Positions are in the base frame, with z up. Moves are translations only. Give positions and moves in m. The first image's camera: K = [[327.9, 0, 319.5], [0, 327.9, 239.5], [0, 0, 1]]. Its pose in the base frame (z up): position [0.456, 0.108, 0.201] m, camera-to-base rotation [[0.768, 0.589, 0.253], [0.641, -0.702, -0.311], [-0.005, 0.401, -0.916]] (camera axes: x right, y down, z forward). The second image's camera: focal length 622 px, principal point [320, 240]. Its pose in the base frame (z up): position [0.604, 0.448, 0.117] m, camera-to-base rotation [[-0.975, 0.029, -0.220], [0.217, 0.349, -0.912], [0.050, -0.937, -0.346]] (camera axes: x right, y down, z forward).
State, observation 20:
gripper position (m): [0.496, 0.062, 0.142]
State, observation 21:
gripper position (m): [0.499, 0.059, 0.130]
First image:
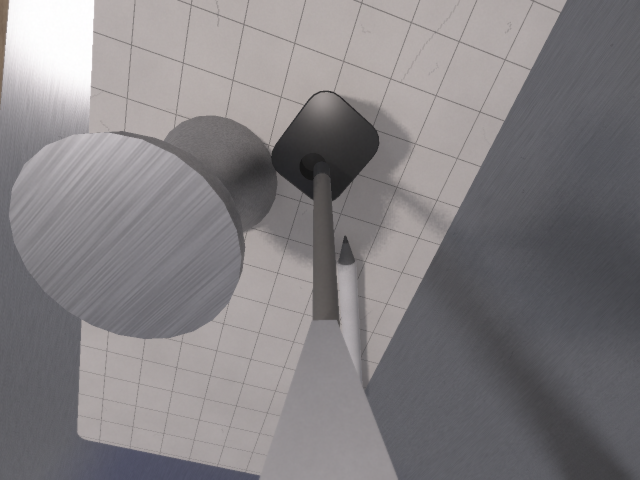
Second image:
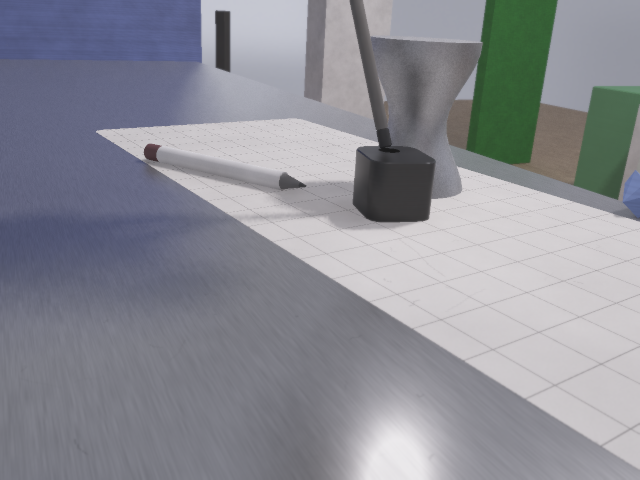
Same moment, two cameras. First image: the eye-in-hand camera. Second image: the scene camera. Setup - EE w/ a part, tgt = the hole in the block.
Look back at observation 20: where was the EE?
[0.496, 0.062, 0.142]
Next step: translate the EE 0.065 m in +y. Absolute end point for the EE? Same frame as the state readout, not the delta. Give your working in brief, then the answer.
Now at [0.499, 0.059, 0.130]
Move by [0.000, 0.065, 0.000]
x: 0.499 + 0.000 = 0.499
y: 0.059 + 0.065 = 0.124
z: 0.130 + 0.000 = 0.130
=> [0.499, 0.124, 0.130]
